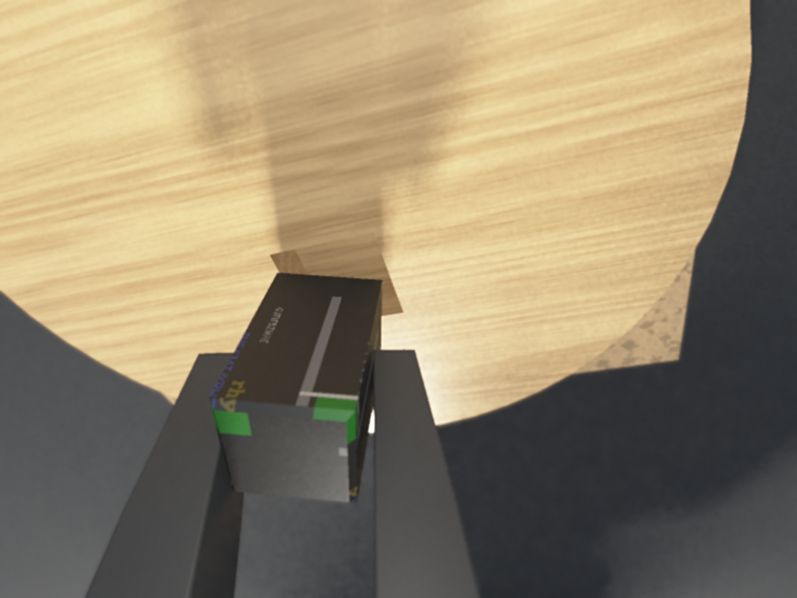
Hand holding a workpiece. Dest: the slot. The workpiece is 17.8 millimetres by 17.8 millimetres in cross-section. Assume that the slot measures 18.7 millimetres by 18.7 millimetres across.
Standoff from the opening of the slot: 3.7 mm
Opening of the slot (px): (339,285)
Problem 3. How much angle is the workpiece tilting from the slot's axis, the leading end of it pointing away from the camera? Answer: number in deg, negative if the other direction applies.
8
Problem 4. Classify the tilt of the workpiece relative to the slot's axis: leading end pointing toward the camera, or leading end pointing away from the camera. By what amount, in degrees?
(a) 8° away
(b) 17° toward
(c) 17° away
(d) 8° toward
a
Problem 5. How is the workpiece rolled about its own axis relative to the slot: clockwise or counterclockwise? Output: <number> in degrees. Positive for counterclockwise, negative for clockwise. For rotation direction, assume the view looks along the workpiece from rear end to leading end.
-17
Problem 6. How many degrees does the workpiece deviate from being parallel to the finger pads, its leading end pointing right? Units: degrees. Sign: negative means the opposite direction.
7
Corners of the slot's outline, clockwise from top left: (269,254), (373,233), (403,312), (311,328)
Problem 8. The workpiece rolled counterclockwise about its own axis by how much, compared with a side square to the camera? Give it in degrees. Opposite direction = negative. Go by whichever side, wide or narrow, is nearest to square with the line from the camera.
17
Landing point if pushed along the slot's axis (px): (335,301)
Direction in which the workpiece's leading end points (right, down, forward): [0.08, -0.56, 0.82]
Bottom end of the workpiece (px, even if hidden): (332,315)
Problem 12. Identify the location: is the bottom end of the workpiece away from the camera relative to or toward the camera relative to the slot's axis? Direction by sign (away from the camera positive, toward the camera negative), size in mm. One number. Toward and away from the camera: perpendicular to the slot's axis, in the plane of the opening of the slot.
4.2
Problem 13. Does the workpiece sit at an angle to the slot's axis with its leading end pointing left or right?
Right
